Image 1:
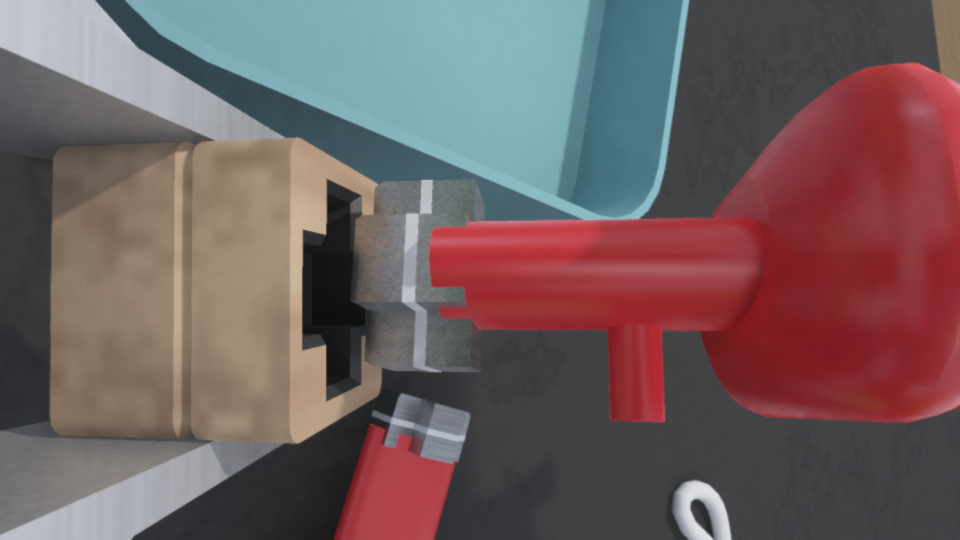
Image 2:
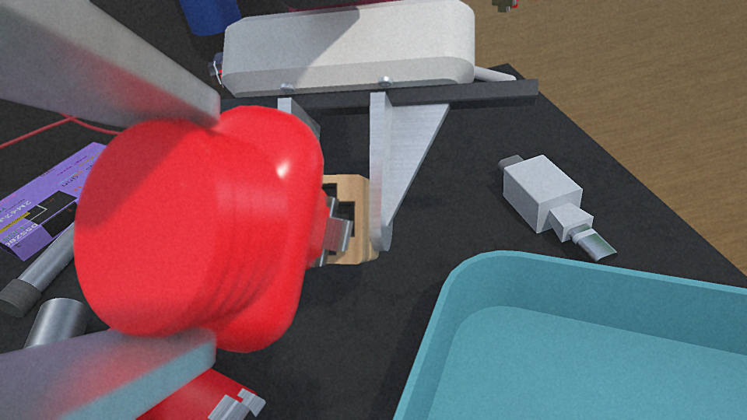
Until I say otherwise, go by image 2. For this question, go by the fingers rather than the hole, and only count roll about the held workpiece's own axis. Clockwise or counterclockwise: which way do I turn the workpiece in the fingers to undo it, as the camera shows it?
counterclockwise
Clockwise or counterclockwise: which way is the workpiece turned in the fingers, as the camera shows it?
clockwise
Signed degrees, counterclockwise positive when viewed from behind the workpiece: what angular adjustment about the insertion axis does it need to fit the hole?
+11.1
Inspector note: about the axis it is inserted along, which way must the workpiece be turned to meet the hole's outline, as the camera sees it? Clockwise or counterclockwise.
counterclockwise
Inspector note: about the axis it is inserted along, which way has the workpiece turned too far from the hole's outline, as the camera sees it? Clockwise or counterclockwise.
clockwise
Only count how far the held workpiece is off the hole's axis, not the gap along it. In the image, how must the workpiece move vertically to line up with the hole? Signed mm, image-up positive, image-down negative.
+3 mm
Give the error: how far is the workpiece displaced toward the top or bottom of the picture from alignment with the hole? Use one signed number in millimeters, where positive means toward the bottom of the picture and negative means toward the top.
+3 mm
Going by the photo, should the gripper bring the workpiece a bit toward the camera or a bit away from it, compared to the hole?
A bit away from the camera, 1 mm.
